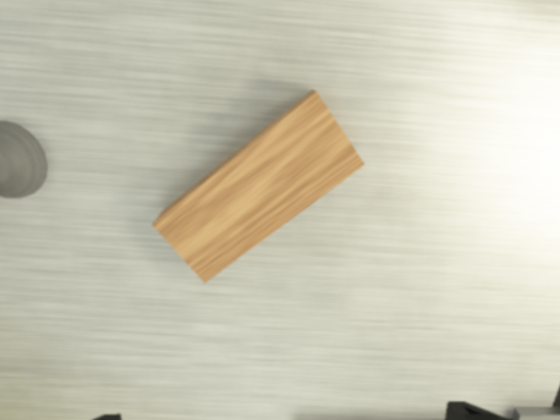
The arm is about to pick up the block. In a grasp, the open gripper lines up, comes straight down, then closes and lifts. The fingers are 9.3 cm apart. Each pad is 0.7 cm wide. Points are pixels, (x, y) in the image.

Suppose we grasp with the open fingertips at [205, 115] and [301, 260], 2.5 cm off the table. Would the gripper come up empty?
No
